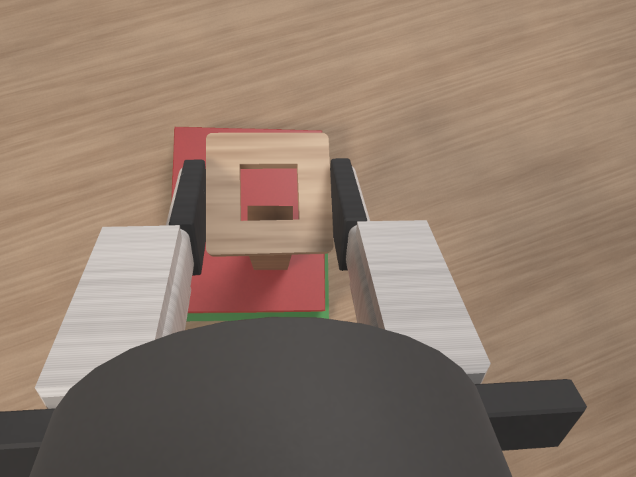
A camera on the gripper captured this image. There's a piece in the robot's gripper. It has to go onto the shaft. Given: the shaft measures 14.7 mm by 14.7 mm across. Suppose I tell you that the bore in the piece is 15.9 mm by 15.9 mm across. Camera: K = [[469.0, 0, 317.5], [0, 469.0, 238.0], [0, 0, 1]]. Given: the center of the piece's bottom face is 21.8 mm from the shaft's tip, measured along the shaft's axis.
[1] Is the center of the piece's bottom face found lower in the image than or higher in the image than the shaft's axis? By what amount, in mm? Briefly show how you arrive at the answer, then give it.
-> Bottom at [269, 195], shaft at [270, 227]
Gap along the axis ≈ 21.8 mm
Pushed straight on, it lands at [269, 213]
Its miss has a component of 14.2 px up in the image
Scale that way ≈ 3.0 px/mm
Offset = 14.2 / 3.0 = 4.7 mm
=> Higher, 4.7 mm
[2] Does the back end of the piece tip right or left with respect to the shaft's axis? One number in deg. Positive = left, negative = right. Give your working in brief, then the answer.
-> Bottom at [269, 195]
10 mm back along its center line: [269, 185]
If it were straight, that would be at [269, 185]
The difference has a component of 0.0 px right
At about 3.86 px/mm, that's 0.0 / 3.86 = 0.0 mm
Its back end leans asin(0.0 / 10) = 0° that way
=> 0
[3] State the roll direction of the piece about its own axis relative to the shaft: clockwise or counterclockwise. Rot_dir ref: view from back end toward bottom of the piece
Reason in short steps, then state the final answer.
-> Across its bottom, its midline runs from [208, 196] to [329, 194]
Matched to the shaft, that would run from [208, 195] to [329, 196]
So it's rolled about 2° counterclockwise
=> Counterclockwise
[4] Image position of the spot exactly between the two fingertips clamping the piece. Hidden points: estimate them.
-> [269, 184]
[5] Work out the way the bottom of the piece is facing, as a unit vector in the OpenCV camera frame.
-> [-0.09, 0.18, 0.98]
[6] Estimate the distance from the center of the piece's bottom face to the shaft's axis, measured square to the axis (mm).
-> 4.7 mm
